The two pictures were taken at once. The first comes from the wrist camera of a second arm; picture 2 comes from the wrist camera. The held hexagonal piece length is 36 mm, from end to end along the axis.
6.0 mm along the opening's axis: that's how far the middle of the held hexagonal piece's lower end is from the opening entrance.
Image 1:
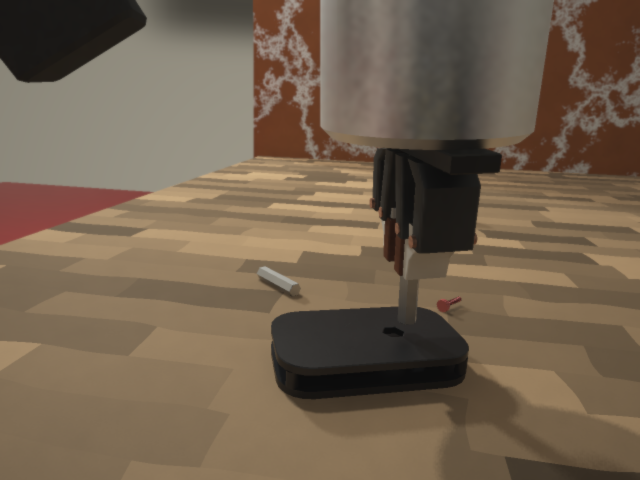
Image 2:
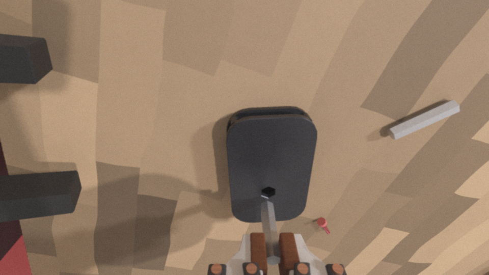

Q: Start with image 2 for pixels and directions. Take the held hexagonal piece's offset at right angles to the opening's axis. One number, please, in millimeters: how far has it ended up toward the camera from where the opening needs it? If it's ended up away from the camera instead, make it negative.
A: -5 mm
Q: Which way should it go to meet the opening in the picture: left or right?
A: Right
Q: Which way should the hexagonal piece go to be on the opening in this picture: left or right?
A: right
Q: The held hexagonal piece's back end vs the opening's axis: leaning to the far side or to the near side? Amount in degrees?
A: 3.3° to the near side
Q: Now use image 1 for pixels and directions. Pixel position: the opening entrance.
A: (393,331)
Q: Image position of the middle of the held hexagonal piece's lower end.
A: (406,320)
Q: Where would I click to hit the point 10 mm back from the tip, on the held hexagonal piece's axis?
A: (408,300)
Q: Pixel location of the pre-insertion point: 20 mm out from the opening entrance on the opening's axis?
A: (397,289)
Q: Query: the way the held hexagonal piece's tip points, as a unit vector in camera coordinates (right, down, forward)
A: [0.01, 0.94, 0.33]
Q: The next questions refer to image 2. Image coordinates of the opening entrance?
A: (268,192)
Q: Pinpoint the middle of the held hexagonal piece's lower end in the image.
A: (266,205)
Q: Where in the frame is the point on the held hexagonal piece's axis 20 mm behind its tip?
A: (269,232)
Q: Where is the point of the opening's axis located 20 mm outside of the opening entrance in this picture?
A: (273,218)
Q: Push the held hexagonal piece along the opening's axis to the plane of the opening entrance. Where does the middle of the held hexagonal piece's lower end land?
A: (265,198)
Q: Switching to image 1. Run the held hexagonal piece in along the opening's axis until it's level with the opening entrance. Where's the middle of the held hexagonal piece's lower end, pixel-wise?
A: (405,333)
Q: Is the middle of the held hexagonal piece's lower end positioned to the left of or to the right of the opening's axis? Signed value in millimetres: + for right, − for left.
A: 5
